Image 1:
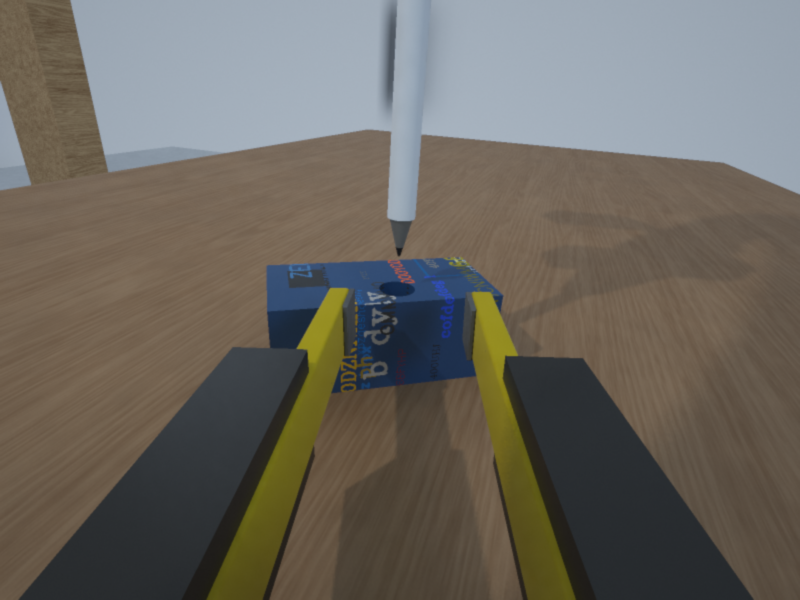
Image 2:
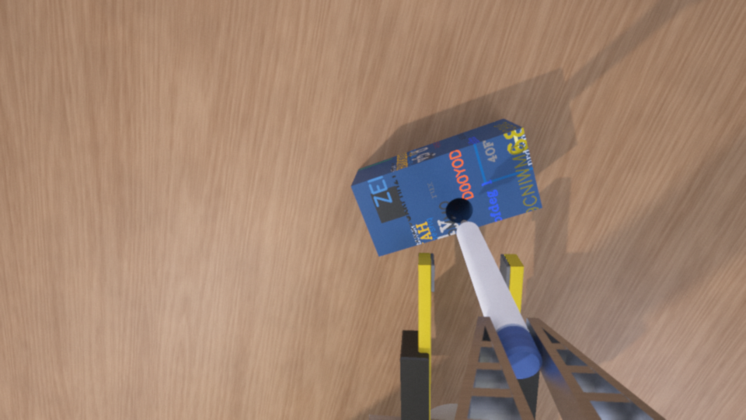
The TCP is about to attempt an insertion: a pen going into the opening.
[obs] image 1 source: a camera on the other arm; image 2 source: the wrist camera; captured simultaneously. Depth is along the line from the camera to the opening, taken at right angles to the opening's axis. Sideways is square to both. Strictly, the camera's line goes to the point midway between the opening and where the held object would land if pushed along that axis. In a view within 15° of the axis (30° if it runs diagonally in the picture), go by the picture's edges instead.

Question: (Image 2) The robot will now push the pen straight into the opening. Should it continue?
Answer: Yes. It's lined up and straight, so slide it straight in.
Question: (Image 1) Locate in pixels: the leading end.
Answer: (398, 256)
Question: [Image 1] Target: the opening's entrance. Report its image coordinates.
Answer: (397, 288)
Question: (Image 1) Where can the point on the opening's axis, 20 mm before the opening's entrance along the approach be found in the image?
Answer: (399, 243)
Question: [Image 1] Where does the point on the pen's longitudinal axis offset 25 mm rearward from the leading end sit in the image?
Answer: (402, 194)
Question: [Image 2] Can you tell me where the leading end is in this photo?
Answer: (463, 220)
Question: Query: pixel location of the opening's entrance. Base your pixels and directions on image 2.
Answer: (459, 210)
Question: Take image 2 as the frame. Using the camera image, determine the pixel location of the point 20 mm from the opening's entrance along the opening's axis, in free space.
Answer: (464, 223)
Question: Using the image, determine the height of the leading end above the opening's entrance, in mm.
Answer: 14.7
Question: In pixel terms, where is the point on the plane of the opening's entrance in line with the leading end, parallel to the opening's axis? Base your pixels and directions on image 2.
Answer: (459, 210)
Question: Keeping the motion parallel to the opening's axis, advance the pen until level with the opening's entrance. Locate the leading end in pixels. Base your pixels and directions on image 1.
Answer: (396, 288)
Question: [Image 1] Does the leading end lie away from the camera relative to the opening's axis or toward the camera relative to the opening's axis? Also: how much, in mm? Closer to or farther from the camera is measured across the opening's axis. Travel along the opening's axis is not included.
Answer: 0.0 mm
